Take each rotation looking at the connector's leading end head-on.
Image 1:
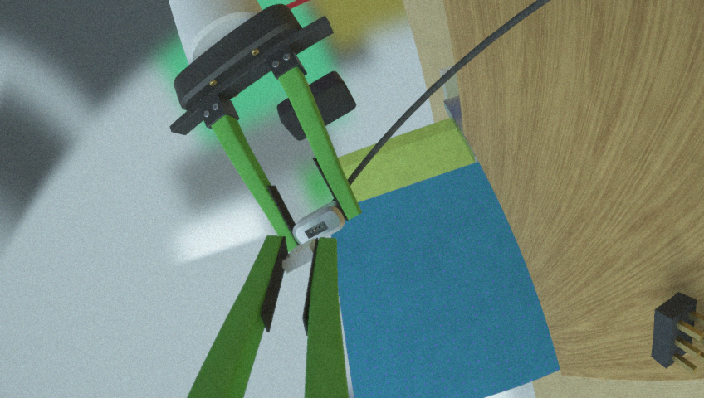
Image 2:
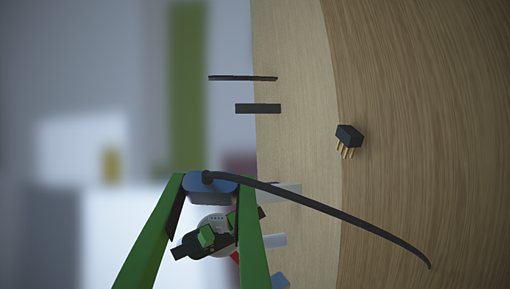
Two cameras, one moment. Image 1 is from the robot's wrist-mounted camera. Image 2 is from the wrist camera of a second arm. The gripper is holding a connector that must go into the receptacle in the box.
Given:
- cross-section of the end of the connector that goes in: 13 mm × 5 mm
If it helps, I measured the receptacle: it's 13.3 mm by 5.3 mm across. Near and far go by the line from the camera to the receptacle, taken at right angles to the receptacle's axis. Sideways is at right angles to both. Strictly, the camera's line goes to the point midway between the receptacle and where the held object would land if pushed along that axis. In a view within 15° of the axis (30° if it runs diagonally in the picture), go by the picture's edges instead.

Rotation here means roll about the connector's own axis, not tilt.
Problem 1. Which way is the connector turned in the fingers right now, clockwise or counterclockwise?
Clockwise
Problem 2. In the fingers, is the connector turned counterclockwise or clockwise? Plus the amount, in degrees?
Clockwise, 31 degrees
